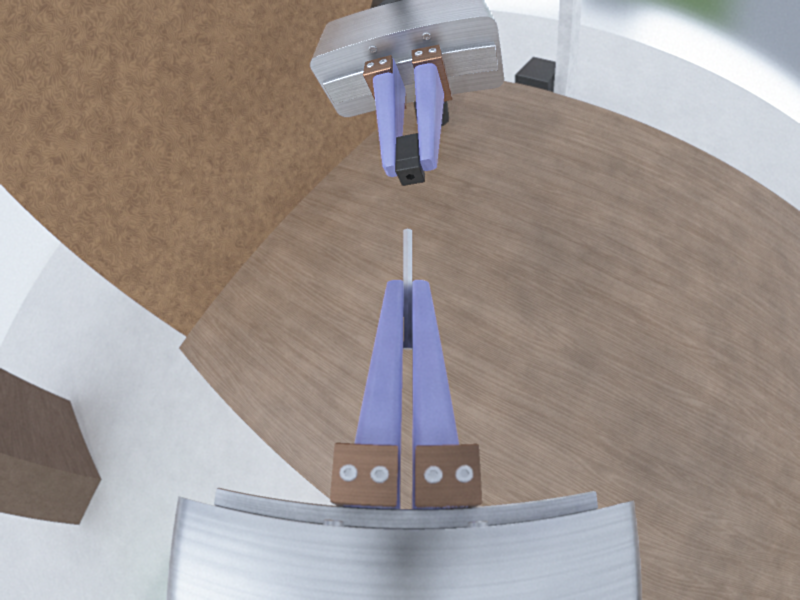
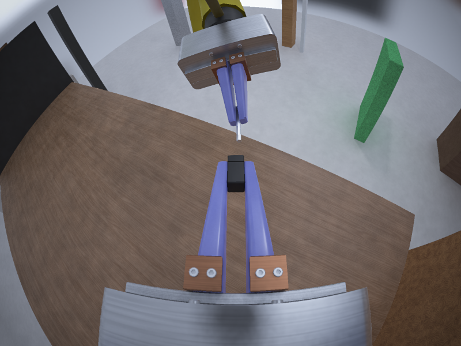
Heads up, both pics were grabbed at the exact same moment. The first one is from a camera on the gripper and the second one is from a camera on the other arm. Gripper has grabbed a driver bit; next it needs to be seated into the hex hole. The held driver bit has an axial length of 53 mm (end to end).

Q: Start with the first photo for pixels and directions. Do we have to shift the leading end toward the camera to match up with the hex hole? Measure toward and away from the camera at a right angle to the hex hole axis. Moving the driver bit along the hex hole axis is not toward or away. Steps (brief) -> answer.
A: The first photo: leading end at (407, 230), hex hole at (410, 176)
The second photo: leading end at (238, 141), hex hole at (235, 160)
Let g be the gap along the axis, d the offset away from the first photo's camera, and s the offset to the right in the first photo
s ≈ -1.2 mm
In the first photo it looks 23.8 mm out along the axis: 0.76 g + 0.65 d = 23.8
In the second photo it looks 16.2 mm out along the axis: 0.75 g - 0.64 d - 0.18 s = 16.2
Solving: g = 26.3 mm, d = 5.9 mm
Answer: Yes

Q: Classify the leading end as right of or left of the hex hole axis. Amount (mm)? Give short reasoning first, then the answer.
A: Leading end at (407, 230), hex hole at (410, 176)
Gap along the axis ≈ 26.4 mm
Pushed straight in, it lands at (407, 184)
Its miss has a component of 2.6 px left
Scale that way ≈ 2.11 px/mm
Offset = 2.6 / 2.11 = 1.2 mm
Answer: Left, 1.2 mm

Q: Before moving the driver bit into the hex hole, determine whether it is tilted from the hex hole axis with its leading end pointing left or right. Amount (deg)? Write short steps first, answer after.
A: Leading end at (407, 230)
50 mm back along its center line: (407, 341)
If it were straight, that would be at (407, 341)
The difference has a component of 0.7 px right
At about 2.58 px/mm, that's 0.7 / 2.58 = 0.3 mm
Its back end leans asin(0.3 / 50) = 0° that way
Answer: 0 deg

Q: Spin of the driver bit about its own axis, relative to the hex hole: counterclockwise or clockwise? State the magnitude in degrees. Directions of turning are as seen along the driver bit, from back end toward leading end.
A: Hard to tell from this view: somewhere between 39 deg clockwise and 2 deg counterclockwise. I'd look again from closer, or from another side.
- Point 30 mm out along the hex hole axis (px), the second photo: (235, 133)
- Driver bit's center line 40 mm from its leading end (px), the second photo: (237, 114)
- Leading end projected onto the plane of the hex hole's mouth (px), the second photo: (239, 165)
